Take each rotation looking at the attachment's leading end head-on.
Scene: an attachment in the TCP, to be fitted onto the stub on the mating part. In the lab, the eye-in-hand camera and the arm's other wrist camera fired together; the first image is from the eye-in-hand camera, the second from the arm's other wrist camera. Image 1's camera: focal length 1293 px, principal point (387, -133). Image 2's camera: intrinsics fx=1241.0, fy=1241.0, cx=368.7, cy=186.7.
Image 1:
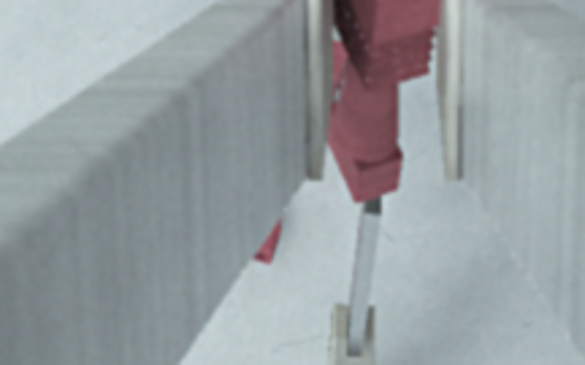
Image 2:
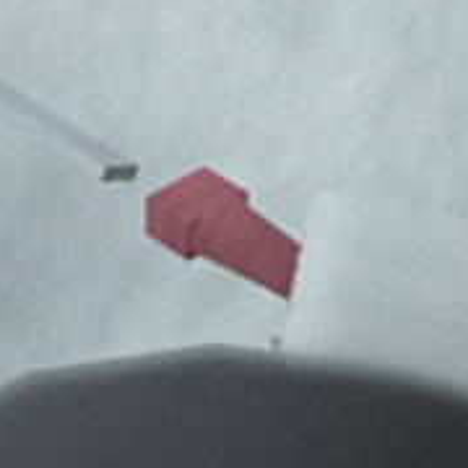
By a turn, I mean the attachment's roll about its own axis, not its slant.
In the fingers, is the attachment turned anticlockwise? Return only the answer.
no

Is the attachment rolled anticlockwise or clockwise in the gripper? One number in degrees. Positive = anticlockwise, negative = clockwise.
-23

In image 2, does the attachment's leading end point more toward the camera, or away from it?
away
